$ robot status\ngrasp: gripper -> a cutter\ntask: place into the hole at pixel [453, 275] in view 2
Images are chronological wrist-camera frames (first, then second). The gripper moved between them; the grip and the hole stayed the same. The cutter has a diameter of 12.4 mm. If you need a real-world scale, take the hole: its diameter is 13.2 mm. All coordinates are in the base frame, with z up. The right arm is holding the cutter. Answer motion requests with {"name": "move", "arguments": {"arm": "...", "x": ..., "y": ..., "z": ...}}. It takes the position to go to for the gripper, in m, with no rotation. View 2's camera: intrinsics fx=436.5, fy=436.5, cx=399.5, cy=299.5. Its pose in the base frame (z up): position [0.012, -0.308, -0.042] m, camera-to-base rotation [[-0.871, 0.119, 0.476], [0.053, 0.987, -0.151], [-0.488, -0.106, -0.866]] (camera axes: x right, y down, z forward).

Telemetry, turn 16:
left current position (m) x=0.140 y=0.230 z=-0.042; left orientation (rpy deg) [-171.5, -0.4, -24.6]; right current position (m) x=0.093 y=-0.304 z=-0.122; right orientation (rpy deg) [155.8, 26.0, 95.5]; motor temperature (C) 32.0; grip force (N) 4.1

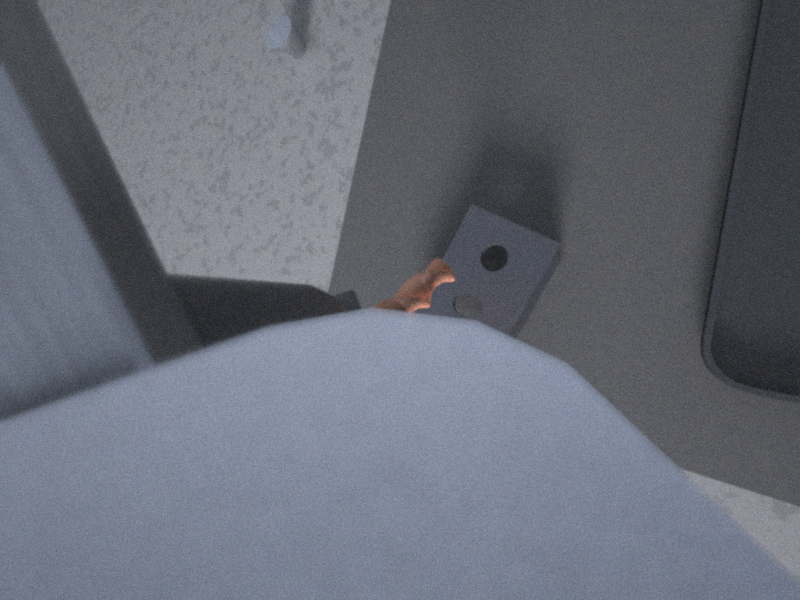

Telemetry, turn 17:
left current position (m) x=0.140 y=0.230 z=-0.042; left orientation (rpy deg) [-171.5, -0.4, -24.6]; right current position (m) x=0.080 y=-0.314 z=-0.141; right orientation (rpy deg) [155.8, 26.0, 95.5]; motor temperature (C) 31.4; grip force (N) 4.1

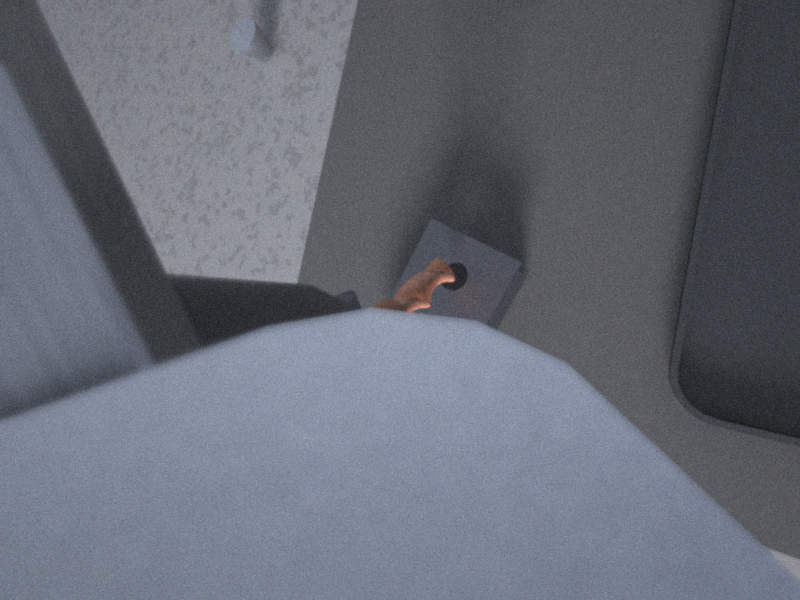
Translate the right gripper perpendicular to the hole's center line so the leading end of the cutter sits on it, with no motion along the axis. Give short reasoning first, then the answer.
Now at x=0.080 y=-0.314 z=-0.141
Move by x=0.000 y=0.001 z=0.000
x: 0.080 + 0.000 = 0.080
y: -0.314 + 0.001 = -0.313
z: -0.141 + 0.000 = -0.141
Answer: {"name": "move", "arguments": {"arm": "right", "x": 0.080, "y": -0.313, "z": -0.141}}
